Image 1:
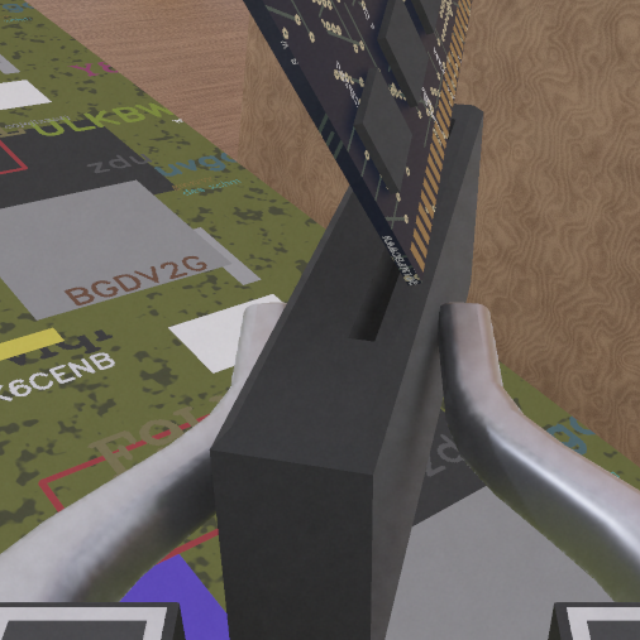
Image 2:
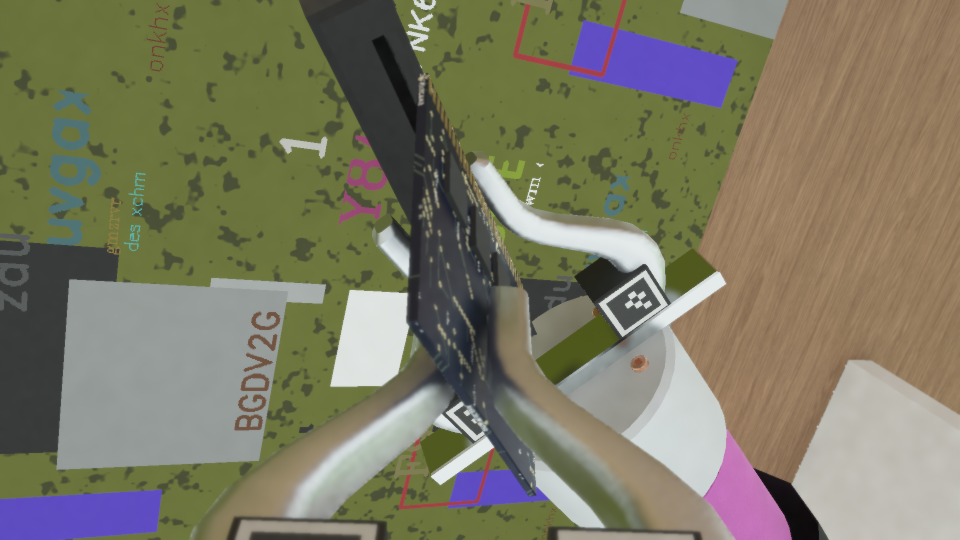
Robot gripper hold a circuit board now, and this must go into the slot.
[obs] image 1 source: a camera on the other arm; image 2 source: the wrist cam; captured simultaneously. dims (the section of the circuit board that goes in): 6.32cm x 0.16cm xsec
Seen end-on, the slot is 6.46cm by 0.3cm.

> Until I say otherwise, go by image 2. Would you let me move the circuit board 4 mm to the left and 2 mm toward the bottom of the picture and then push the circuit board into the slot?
Not yet. Tilt the circuit board's back end 13° to the right and 23° toward the top of the picture, pivoting on its leading end. Then make that move, and push it straight in.
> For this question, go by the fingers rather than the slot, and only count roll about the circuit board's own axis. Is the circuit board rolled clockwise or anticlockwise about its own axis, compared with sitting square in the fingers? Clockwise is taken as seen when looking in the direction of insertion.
anticlockwise
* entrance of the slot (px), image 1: (412, 206)
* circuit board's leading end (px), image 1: (449, 100)
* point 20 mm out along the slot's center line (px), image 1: (418, 63)
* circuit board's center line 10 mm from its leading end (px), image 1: (420, 36)
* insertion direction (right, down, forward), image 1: [-0.01, 0.84, 0.54]
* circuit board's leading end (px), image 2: (479, 197)
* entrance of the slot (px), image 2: (443, 178)
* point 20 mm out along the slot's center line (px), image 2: (467, 217)
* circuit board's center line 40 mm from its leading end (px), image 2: (483, 378)
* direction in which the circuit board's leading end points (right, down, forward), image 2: [-0.01, -0.80, 0.60]
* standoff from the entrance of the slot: 15 mm
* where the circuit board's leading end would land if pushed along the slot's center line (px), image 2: (460, 168)
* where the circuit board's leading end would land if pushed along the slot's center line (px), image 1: (443, 209)
